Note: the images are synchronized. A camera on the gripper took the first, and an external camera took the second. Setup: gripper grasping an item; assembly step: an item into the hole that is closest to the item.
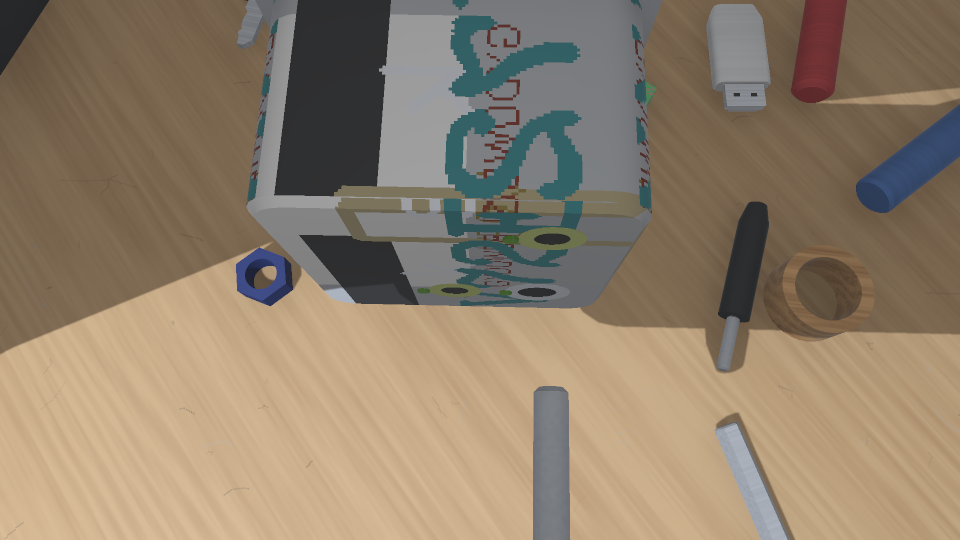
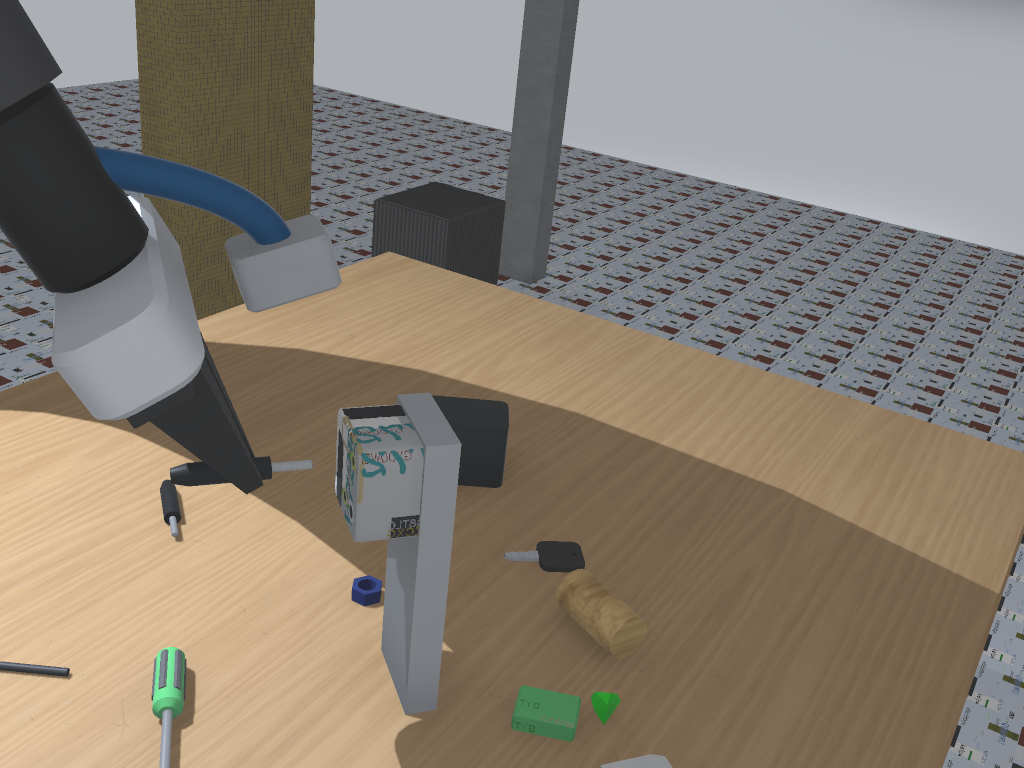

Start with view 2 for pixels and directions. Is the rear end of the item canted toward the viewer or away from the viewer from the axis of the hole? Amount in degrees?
0 degrees
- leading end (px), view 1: (550, 387)
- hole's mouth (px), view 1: (552, 239)
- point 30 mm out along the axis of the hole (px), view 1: (553, 499)
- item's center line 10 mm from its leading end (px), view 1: (551, 479)
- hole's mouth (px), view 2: (353, 460)
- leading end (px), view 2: (312, 464)
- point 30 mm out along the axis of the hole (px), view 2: (284, 466)
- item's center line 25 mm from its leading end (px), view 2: (253, 469)
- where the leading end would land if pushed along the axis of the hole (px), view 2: (353, 460)
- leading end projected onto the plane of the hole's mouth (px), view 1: (550, 239)
